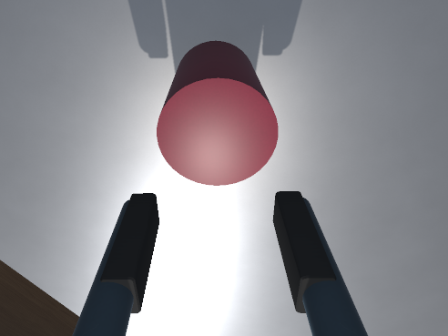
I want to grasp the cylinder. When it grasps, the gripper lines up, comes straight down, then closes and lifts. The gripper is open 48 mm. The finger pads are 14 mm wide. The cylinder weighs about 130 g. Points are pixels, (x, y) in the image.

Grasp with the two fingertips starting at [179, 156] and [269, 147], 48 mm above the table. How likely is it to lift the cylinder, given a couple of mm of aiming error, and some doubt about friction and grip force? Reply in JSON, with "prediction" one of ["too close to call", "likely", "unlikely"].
{"prediction": "unlikely"}
